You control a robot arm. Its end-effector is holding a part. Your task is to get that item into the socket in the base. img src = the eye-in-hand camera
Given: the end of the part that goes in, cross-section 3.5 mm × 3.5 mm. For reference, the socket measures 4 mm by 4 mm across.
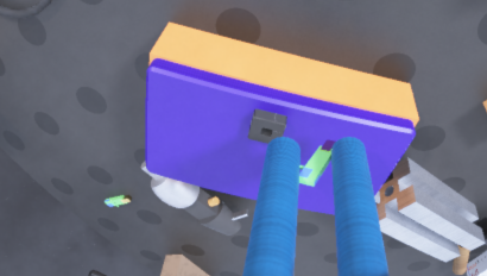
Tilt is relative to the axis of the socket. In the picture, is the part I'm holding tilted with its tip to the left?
No
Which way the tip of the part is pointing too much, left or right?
It points too much to the right.
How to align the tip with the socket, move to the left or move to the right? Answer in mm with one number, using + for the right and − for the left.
-24.8
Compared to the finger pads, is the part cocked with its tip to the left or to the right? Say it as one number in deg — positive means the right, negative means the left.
21
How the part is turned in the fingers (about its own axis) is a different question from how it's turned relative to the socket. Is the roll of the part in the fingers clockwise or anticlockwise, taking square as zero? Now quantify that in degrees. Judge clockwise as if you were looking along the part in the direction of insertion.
Hard to tell from this view: probably between 16° clockwise and 28° anticlockwise. A closer look or another angle would help.
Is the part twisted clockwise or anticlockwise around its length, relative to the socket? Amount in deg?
Can't tell exactly from this view: somewhere between 14° clockwise and 30° anticlockwise. A closer look or another angle would help.
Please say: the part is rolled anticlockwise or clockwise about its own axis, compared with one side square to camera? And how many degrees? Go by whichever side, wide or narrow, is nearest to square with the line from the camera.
Can't tell exactly from this view: somewhere between 6° clockwise and 38° anticlockwise. A closer look or another angle would help.
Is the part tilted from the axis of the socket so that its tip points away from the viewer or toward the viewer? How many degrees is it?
Away, 15°
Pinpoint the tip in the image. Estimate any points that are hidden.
x=331, y=144
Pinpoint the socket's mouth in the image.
x=266, y=132
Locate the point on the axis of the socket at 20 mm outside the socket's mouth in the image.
x=260, y=173
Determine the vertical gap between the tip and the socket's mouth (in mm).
3.5 mm
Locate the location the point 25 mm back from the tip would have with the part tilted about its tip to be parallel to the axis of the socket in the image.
x=331, y=198
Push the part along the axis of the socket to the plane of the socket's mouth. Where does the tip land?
x=331, y=137
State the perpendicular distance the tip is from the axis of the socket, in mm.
24.8 mm
